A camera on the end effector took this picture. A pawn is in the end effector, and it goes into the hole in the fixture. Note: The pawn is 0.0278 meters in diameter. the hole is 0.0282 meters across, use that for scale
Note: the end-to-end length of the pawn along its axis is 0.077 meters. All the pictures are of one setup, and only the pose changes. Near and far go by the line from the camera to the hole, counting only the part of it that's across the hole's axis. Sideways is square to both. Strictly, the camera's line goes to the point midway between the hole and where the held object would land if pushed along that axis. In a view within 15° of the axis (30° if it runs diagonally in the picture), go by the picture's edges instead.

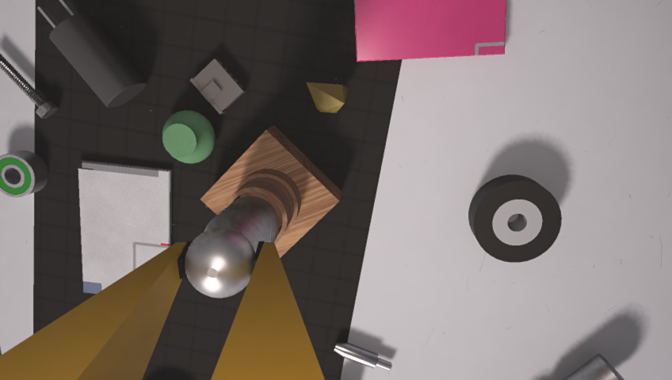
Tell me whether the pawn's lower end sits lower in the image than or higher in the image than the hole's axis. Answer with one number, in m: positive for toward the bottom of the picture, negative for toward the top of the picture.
0.000
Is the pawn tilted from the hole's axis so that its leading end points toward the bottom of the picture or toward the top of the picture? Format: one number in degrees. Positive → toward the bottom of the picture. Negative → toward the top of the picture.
6.0
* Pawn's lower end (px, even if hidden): (251, 223)
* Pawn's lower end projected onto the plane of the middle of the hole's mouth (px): (255, 219)
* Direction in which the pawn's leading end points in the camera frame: [0.00, -0.15, 0.99]

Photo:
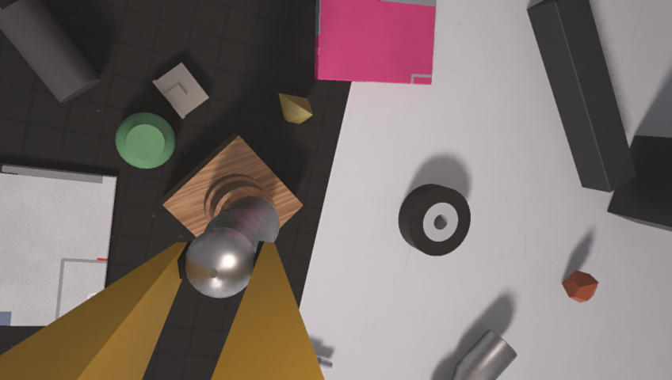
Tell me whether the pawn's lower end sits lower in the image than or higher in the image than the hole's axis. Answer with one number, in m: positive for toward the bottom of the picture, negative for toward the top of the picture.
0.000
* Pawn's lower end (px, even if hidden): (251, 223)
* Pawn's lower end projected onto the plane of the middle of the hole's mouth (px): (246, 218)
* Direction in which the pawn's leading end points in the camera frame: [0.00, -0.15, 0.99]

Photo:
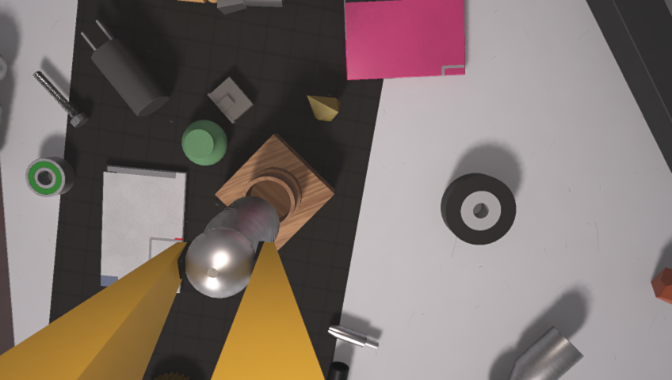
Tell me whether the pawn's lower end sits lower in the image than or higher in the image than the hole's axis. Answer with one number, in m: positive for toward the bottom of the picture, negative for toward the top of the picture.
0.000
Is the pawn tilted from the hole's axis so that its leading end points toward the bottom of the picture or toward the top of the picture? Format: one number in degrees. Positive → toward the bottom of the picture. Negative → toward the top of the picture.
0.0
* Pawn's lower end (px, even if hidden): (251, 223)
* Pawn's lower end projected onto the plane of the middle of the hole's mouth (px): (267, 203)
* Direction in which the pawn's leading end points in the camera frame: [0.00, -0.15, 0.99]

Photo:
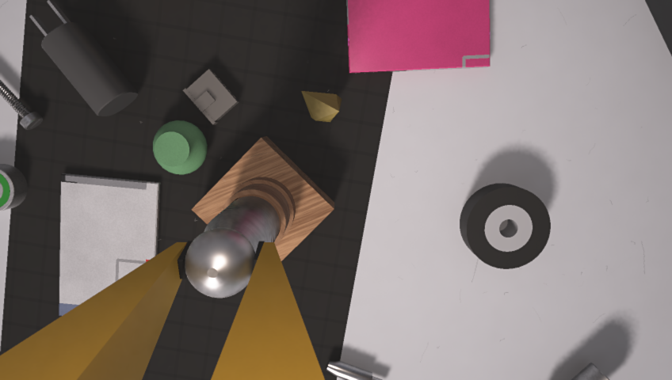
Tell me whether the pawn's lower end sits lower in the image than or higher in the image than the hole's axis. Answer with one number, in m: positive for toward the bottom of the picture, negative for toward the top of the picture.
0.000
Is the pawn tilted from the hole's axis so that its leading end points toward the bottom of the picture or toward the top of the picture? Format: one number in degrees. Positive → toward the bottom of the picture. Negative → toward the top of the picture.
0.0
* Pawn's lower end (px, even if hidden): (251, 223)
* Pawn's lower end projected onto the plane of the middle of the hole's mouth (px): (252, 222)
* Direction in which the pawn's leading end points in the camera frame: [0.00, -0.15, 0.99]

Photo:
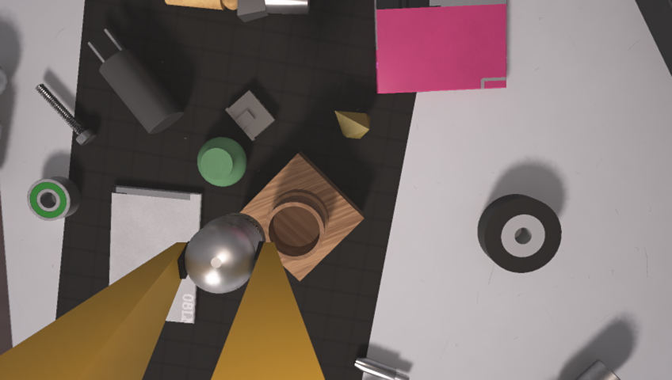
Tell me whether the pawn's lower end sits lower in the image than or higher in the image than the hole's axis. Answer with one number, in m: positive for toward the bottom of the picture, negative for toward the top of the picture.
-0.002
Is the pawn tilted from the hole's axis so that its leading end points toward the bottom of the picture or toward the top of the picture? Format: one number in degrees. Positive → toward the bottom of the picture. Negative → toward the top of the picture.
8.9
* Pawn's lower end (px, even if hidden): (237, 241)
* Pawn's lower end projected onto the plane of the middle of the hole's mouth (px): (247, 227)
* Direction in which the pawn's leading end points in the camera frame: [-0.11, 0.01, 0.99]

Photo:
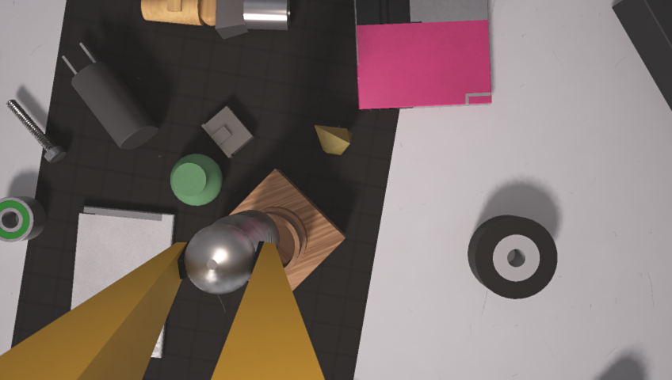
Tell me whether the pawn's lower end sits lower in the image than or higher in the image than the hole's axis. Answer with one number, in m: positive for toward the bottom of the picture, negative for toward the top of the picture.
-0.005
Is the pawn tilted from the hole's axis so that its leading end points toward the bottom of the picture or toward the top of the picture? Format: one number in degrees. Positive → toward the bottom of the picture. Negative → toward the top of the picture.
0.0
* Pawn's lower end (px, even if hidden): (251, 238)
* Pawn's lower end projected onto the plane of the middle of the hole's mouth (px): (254, 236)
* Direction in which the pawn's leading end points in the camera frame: [0.00, -0.02, 1.00]

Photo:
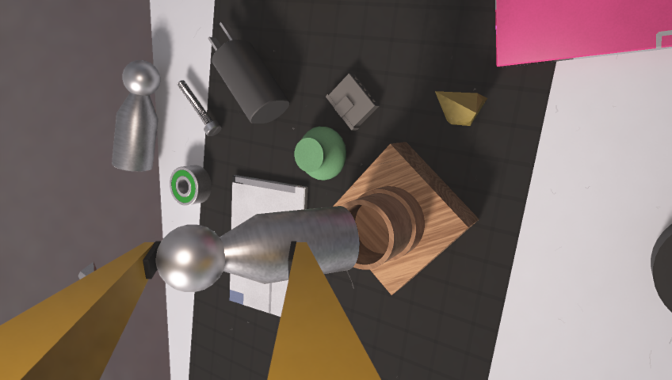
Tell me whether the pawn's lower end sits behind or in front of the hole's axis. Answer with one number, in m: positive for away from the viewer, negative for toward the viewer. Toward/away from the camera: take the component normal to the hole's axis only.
-0.001
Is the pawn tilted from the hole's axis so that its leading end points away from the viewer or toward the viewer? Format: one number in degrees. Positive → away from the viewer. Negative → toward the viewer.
-29.1
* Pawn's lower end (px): (343, 237)
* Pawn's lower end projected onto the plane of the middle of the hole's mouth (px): (360, 230)
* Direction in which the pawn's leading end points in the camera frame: [0.88, -0.07, 0.47]

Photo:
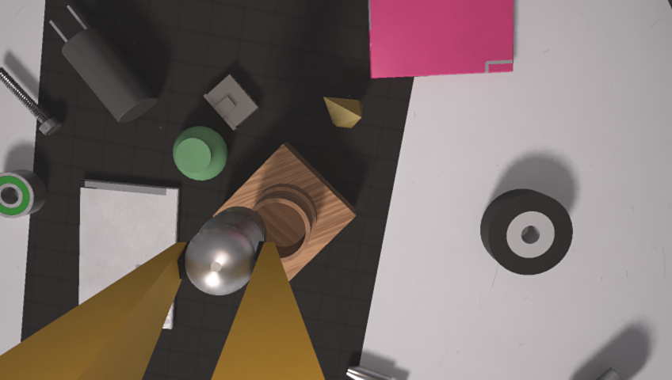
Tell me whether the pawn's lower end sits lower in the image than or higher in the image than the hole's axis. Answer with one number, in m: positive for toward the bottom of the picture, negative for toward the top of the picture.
0.001
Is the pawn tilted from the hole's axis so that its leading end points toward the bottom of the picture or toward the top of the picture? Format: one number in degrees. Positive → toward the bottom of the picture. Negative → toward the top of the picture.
6.2
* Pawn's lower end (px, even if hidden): (238, 234)
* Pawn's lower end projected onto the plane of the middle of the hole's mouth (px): (239, 233)
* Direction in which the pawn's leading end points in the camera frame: [-0.10, -0.05, 0.99]
